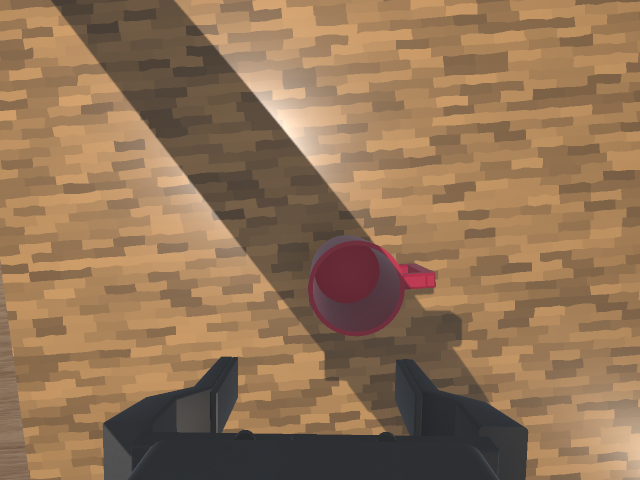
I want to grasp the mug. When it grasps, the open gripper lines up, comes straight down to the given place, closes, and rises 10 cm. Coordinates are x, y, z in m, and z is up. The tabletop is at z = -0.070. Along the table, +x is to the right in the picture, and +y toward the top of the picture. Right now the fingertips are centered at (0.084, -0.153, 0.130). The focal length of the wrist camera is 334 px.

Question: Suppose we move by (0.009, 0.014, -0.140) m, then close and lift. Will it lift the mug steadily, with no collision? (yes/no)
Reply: yes
